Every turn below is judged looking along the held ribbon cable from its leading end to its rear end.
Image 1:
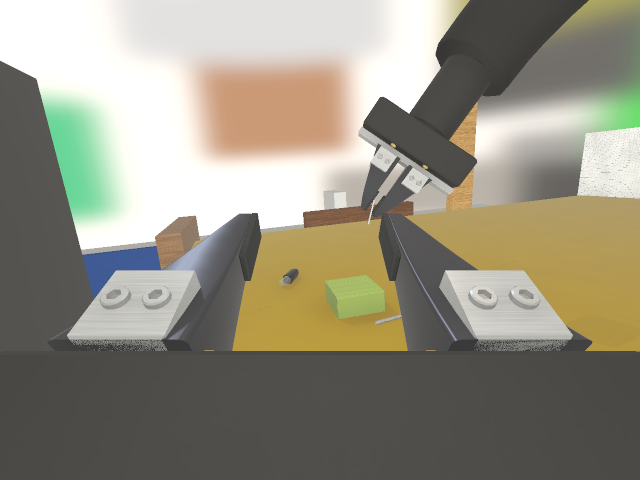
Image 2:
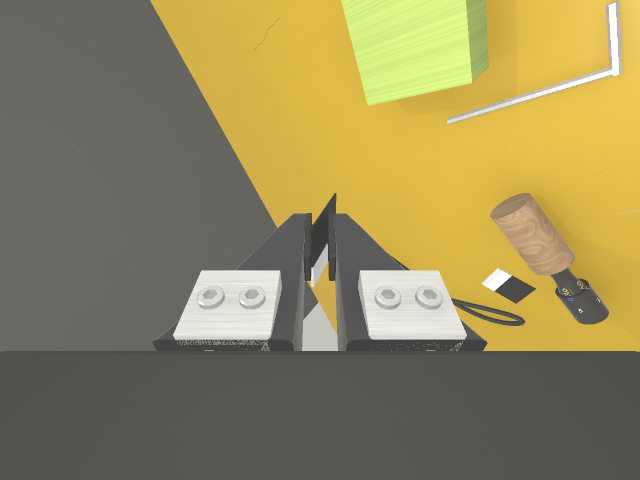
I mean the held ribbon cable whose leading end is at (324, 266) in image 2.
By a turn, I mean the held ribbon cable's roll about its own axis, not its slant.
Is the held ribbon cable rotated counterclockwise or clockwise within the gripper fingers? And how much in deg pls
22 degrees counterclockwise
